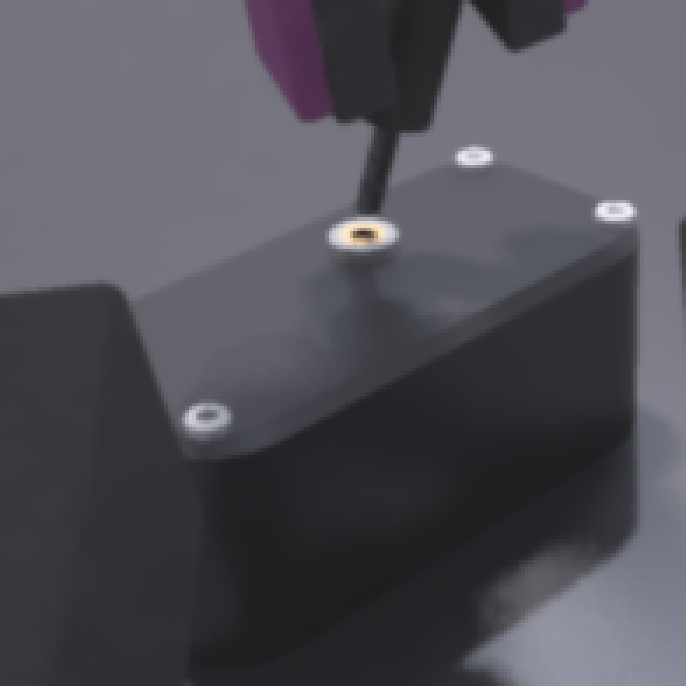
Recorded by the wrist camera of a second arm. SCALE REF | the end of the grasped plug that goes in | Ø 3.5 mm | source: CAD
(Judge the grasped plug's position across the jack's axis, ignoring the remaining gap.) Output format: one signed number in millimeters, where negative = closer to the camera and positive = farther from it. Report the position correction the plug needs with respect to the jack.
2.2
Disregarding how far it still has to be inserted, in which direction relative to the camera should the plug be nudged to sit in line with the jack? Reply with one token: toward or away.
away
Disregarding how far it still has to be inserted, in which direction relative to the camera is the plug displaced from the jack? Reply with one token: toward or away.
toward
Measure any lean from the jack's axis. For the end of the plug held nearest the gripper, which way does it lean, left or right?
right
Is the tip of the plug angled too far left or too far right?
Too far left
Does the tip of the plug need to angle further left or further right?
Further right
